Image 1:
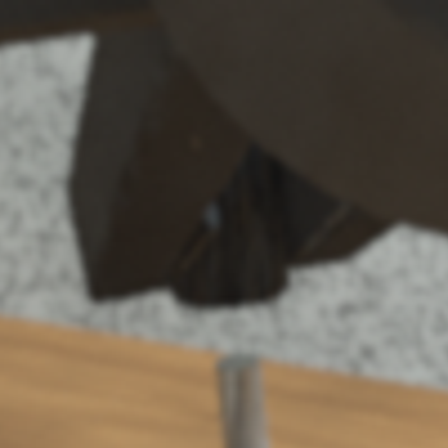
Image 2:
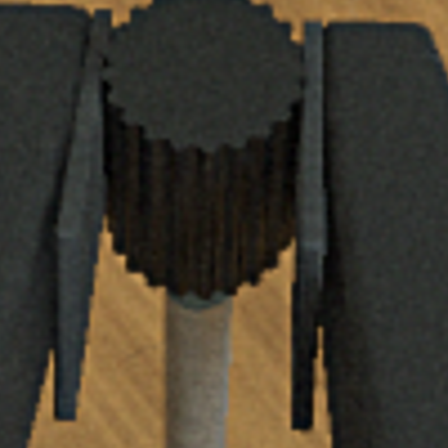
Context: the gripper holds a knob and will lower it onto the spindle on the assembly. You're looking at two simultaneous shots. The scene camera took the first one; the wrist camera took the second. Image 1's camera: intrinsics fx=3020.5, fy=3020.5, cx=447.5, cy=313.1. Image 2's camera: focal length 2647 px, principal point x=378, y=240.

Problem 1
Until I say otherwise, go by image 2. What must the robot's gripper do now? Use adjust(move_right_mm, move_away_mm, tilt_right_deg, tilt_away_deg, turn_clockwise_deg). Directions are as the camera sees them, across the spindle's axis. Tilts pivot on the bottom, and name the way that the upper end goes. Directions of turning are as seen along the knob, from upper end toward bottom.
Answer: adjust(0.0, -0.1, 0, 0, 0)
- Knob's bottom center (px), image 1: x=231, y=291
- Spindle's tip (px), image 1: x=237, y=361
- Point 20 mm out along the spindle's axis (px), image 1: x=222, y=204
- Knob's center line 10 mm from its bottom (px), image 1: x=224, y=212
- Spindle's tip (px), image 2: x=198, y=280
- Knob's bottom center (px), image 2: x=200, y=219
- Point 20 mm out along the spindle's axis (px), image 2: x=202, y=138
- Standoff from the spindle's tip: 9.0 mm
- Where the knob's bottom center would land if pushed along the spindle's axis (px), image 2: x=199, y=280
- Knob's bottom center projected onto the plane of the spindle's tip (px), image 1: x=238, y=361
